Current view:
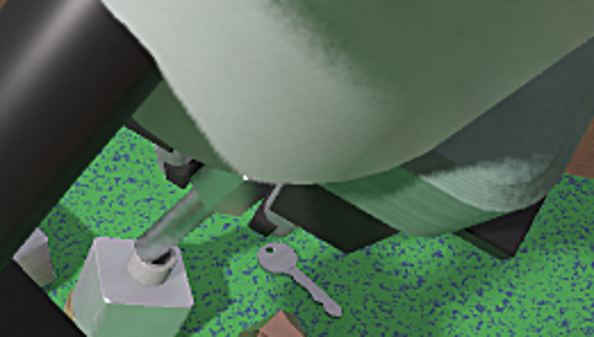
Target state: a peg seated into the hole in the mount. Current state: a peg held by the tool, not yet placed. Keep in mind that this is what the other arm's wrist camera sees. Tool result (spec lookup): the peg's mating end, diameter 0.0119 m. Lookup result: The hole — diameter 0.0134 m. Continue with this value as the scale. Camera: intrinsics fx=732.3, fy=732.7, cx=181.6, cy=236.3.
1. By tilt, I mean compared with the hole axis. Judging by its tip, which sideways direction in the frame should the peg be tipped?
Right
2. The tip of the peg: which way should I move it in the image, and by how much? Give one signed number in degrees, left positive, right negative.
-13°
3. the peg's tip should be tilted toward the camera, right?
yes
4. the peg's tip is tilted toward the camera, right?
no
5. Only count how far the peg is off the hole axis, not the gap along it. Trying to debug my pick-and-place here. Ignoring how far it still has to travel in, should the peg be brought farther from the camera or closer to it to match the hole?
Farther
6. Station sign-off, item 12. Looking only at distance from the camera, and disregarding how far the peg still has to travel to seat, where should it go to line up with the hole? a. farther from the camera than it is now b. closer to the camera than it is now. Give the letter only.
a
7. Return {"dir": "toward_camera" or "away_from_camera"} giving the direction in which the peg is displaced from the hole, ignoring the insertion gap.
{"dir": "toward_camera"}
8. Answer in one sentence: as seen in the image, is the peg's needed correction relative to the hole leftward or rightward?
Its needed correction is rightward.
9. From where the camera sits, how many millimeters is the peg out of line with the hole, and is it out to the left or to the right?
4.0 mm, to the left
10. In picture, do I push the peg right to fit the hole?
Yes
